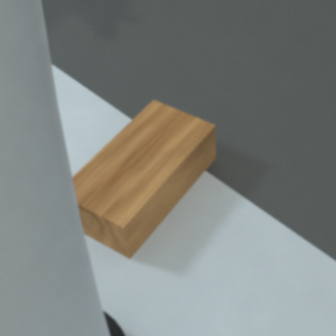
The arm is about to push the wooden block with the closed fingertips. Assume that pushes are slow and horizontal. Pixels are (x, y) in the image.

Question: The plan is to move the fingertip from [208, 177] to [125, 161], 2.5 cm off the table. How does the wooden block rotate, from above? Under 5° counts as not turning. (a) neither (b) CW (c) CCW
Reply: c
